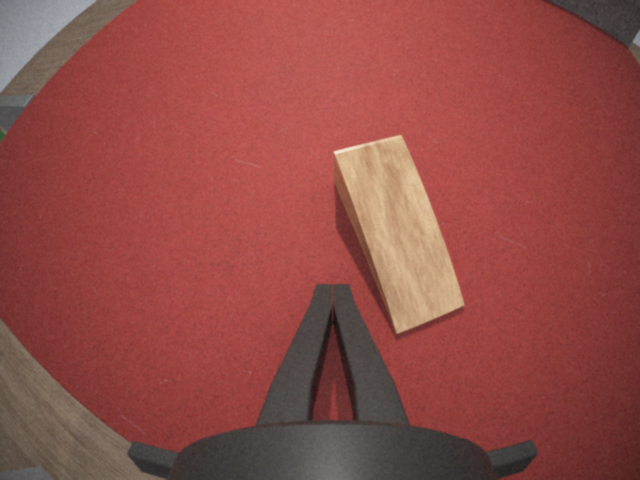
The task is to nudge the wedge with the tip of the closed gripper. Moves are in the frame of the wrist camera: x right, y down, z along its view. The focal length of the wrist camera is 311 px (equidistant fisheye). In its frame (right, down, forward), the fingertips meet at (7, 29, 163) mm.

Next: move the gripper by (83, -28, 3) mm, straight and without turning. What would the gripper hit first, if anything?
The wedge

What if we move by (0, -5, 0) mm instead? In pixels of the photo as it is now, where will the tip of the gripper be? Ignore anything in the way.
(332, 284)
